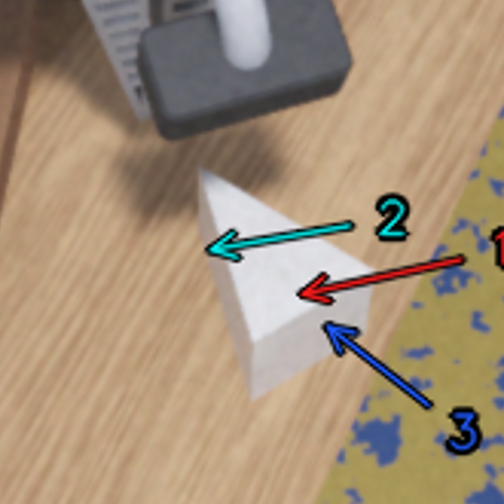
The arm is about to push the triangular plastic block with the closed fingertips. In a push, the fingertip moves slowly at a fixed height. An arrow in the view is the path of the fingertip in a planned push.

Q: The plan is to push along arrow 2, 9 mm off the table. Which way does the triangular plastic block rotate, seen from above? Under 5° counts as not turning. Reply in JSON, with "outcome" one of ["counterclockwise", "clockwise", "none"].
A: {"outcome": "counterclockwise"}
